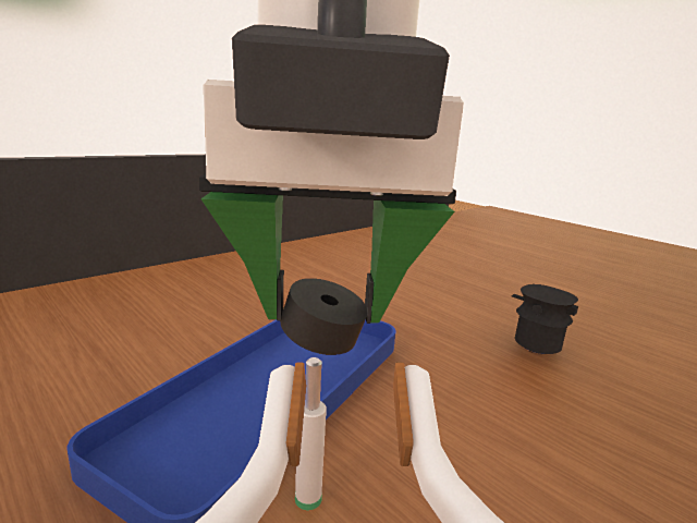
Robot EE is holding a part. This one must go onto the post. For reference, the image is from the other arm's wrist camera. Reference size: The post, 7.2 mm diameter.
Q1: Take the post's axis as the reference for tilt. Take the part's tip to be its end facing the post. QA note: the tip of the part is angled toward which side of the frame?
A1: Left

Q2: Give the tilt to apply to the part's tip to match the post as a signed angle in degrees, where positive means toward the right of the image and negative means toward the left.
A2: +15°

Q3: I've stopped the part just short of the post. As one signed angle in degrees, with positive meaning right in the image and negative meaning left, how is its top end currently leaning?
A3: 15°

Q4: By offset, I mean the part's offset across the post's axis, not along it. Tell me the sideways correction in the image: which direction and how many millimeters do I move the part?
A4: Left, 1.2 mm

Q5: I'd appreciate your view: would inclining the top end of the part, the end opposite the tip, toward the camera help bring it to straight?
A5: No

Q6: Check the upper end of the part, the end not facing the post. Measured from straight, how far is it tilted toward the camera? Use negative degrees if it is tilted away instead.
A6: 6°

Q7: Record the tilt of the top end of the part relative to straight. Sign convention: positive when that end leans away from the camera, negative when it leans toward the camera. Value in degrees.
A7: -6°
